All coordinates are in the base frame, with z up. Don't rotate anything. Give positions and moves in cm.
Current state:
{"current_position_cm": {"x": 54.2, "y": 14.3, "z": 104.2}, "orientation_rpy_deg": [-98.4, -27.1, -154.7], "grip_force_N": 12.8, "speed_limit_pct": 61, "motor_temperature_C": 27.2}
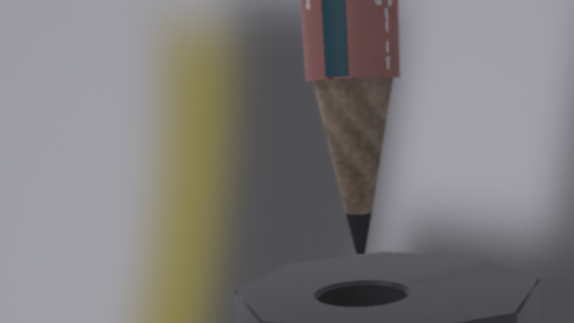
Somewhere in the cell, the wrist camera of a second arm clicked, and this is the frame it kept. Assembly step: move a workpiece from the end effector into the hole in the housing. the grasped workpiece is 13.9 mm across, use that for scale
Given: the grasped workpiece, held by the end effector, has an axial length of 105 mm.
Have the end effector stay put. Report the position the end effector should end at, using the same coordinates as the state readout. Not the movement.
{"x": 54.2, "y": 14.3, "z": 104.2}

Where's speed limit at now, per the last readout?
61%
